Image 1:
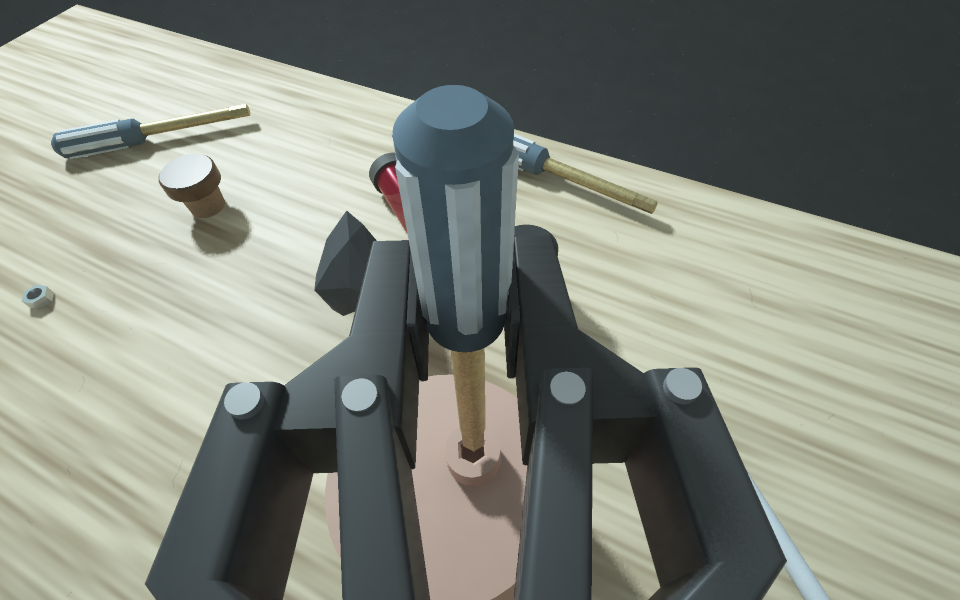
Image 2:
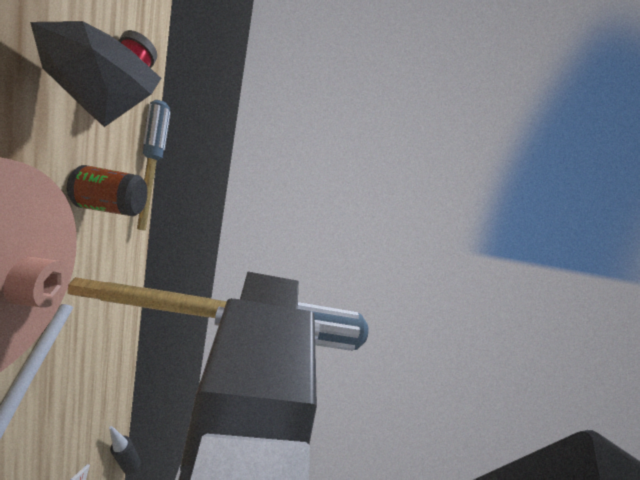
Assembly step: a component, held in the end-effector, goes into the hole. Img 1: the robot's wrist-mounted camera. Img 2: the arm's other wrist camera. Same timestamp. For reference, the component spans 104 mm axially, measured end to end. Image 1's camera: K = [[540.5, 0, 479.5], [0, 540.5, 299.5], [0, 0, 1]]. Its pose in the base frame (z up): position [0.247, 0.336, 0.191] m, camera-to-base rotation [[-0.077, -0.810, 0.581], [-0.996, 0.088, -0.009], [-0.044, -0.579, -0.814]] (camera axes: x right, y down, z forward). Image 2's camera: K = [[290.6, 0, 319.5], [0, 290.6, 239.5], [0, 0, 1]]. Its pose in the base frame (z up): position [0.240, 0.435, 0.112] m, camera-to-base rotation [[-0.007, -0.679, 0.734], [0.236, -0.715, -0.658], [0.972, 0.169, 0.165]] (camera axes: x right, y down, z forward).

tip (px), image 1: (473,440)
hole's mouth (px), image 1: (472,449)
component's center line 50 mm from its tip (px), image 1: (467,349)
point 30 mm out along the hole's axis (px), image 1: (465,403)
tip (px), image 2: (72,286)
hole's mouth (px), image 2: (52,283)
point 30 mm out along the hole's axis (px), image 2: (149,296)
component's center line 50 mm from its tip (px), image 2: (224,310)
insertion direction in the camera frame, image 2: [-0.97, -0.17, -0.16]
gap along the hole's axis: 5.5 mm
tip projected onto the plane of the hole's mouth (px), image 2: (54,283)
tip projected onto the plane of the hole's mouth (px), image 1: (474,447)
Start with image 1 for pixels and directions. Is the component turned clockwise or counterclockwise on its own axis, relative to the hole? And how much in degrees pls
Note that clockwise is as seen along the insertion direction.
clockwise, 2.7°
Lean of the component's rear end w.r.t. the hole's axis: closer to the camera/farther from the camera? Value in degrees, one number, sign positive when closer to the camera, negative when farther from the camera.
1.3
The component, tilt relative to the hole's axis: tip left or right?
left
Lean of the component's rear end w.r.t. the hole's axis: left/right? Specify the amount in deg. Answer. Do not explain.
right, 1.6°
